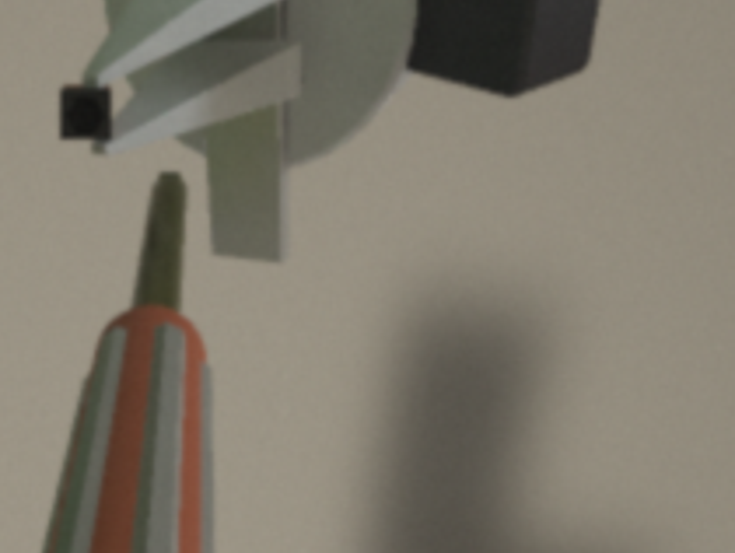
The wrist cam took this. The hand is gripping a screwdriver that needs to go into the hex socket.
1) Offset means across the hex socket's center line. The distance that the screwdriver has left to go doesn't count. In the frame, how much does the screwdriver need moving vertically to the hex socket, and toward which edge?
13 mm, toward the top edge

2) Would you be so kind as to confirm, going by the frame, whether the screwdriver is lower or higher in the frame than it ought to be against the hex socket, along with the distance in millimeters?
Lower, 13 mm

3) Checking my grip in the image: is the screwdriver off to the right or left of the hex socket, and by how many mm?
Right, 17 mm

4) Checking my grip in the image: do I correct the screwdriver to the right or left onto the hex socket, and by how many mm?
Left, 17 mm

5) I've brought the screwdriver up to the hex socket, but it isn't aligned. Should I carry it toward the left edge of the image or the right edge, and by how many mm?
The left edge, 17 mm

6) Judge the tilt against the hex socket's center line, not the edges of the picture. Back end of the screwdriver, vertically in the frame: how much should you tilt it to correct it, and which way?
6.7°, up

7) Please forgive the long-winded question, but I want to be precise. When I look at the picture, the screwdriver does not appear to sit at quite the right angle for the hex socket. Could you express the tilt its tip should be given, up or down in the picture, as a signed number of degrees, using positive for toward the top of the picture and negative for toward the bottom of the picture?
-6.7°

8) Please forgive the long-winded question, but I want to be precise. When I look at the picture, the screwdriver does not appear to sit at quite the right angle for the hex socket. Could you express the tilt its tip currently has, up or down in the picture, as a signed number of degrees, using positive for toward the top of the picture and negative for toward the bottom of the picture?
+6.7°

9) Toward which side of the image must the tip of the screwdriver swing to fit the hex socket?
Left
